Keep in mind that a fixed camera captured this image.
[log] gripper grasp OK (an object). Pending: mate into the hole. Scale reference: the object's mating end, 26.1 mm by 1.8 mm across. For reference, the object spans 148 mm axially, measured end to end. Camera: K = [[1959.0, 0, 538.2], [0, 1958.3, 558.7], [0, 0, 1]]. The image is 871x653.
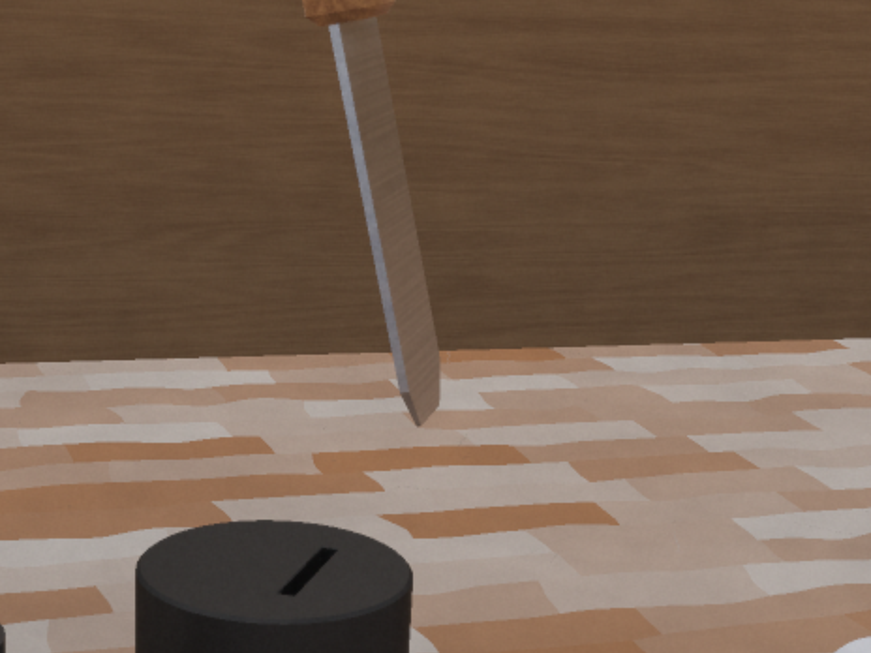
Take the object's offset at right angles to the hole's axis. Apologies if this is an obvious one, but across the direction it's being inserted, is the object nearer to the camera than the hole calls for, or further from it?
nearer
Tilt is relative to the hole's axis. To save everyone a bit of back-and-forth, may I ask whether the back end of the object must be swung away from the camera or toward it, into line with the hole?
Toward
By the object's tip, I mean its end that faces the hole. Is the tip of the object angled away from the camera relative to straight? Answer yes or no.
no
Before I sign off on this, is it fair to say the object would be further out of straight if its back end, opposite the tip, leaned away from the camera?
Yes
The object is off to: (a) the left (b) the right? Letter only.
b
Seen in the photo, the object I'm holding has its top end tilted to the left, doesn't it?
Yes
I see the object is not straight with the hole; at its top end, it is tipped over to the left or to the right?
It is tipped to the left.
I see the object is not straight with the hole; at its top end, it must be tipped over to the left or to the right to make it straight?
It must be tipped to the right.
